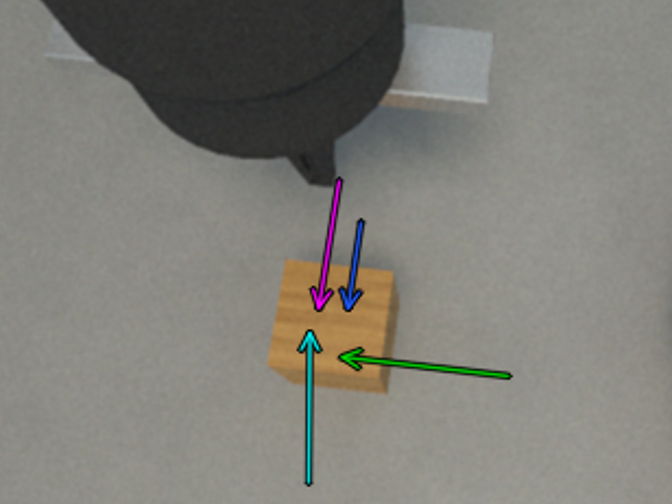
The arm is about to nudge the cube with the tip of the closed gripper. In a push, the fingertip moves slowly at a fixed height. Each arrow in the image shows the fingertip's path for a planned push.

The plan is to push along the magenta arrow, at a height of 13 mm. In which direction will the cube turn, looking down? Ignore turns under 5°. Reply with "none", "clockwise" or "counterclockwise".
counterclockwise
